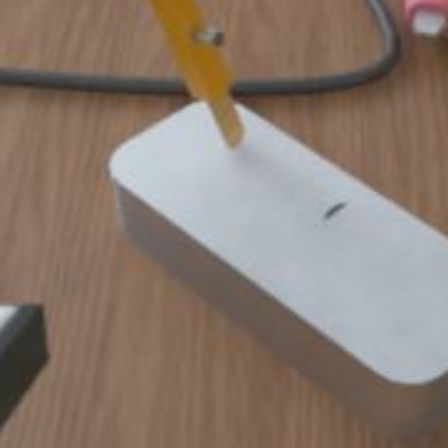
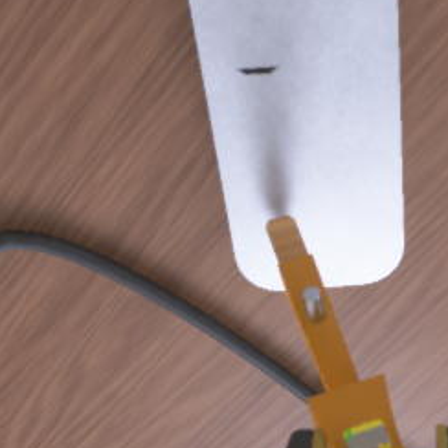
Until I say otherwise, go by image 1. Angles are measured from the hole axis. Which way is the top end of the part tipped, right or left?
It's tipped left.
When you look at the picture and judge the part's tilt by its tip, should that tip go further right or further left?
The tip should go further left.
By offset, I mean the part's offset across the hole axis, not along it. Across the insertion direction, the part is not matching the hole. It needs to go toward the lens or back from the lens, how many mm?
Toward the lens, 22.5 mm.
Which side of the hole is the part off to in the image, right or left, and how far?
Left, 22.1 mm
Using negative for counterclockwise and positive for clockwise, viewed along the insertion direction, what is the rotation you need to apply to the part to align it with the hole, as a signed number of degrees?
+6°
